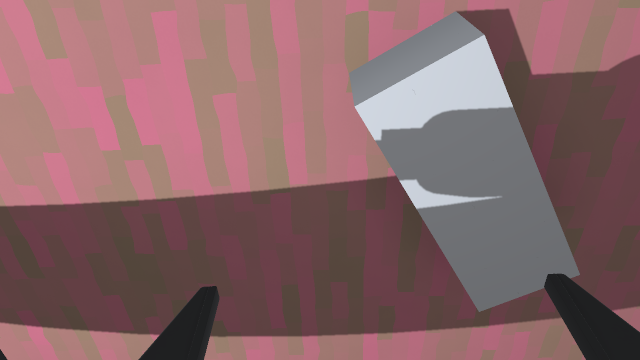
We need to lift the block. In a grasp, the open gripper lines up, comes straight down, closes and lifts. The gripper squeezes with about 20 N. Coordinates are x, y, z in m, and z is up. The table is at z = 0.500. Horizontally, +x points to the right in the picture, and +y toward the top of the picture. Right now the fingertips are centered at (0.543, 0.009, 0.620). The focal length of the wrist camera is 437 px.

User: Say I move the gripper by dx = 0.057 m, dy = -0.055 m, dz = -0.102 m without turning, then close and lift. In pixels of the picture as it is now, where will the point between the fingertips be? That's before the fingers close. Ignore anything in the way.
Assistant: (461, 213)

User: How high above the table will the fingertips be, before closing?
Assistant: 0.018 m

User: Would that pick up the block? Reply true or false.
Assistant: false

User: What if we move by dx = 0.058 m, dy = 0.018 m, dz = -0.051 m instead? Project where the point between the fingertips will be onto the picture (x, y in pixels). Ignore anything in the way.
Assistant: (547, 129)

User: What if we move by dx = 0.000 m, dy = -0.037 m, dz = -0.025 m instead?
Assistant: (363, 308)

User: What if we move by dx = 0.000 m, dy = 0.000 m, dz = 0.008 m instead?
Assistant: (383, 312)

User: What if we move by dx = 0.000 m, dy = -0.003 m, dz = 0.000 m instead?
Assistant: (378, 294)
